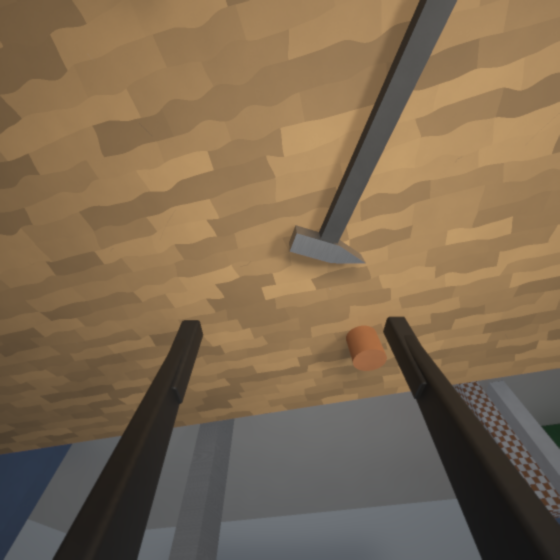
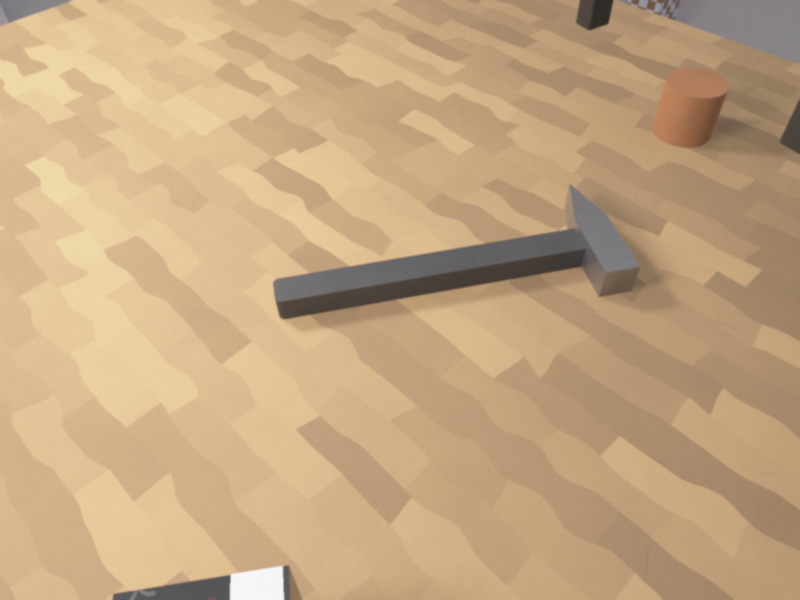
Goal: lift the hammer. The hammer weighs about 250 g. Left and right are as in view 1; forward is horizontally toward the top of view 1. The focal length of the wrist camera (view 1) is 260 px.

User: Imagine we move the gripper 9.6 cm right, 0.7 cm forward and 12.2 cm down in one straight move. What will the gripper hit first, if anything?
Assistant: Nothing

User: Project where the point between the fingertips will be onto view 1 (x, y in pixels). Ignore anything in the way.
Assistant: (388, 227)

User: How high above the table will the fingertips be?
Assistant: 2.7 cm

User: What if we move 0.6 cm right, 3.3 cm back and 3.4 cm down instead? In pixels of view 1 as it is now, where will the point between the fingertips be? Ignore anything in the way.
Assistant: (297, 326)

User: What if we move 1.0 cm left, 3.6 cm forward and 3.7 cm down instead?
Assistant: (275, 241)
